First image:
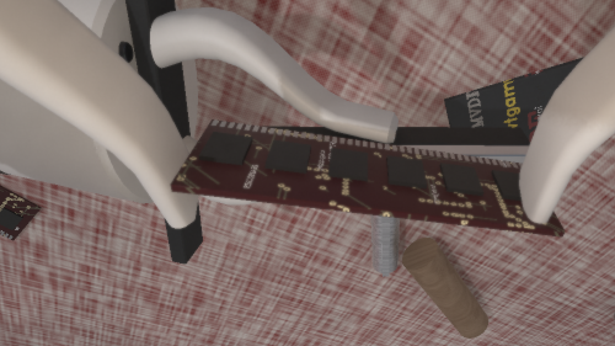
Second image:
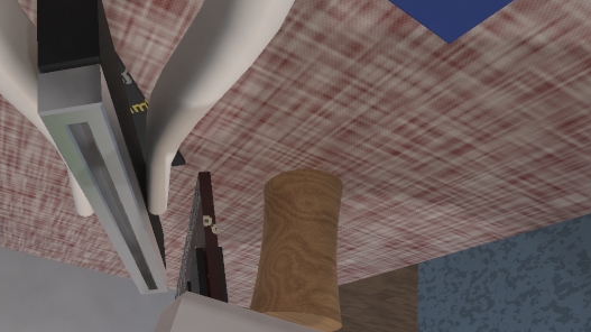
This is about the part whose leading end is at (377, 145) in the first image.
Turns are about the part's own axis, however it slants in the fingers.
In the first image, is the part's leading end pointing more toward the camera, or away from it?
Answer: away

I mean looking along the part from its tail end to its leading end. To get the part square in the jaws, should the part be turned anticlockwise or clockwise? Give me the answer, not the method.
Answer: anticlockwise

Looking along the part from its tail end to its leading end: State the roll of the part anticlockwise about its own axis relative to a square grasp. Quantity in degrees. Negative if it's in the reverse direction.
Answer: -8

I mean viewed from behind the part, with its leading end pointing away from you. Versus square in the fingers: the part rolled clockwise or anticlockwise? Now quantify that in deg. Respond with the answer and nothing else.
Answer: clockwise, 8°

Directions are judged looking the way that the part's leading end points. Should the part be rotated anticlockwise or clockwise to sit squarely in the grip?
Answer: anticlockwise
